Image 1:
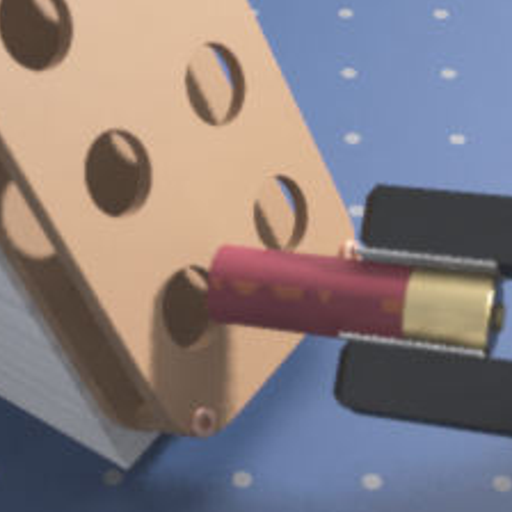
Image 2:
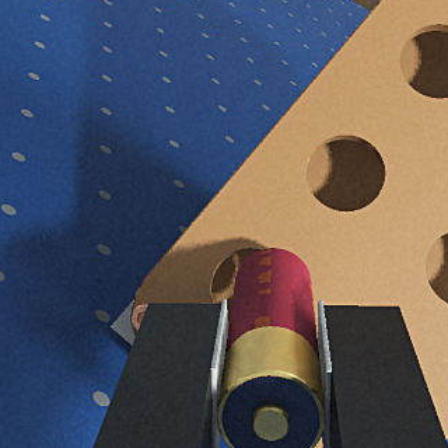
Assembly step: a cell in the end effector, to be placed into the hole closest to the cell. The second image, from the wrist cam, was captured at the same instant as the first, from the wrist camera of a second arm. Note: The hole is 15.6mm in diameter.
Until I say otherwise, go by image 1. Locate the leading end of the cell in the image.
[219, 283]
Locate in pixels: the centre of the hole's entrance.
[193, 307]
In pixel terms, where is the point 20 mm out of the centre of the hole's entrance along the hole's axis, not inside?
[272, 309]
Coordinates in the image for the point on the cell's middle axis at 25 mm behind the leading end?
[352, 299]
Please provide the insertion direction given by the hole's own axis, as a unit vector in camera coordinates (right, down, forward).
[-0.69, -0.03, 0.72]
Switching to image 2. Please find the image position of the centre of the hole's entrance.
[249, 287]
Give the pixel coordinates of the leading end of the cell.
[273, 283]
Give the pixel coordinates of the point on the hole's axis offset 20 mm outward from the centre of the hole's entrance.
[247, 278]
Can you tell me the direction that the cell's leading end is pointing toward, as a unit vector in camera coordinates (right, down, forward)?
[0.09, -0.30, 0.95]
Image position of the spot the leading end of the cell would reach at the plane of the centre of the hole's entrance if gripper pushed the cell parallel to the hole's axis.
[273, 285]
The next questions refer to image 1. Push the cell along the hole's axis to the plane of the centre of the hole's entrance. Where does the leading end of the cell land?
[196, 283]
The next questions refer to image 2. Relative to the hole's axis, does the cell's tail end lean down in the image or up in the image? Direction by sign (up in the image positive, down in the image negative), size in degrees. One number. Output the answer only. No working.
-26
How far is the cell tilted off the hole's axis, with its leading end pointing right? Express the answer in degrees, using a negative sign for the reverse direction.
1
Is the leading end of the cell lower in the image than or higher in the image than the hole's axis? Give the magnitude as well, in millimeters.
0.3 mm higher
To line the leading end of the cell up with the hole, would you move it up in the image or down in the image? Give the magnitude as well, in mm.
0.3 mm down
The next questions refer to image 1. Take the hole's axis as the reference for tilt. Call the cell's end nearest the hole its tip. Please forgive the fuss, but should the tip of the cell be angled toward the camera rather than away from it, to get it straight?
No
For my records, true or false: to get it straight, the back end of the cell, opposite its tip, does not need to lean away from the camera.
True
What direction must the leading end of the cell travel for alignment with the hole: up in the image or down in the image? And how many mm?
4.5 mm down
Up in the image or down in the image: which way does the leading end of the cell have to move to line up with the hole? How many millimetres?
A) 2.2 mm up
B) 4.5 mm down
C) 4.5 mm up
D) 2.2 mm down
B
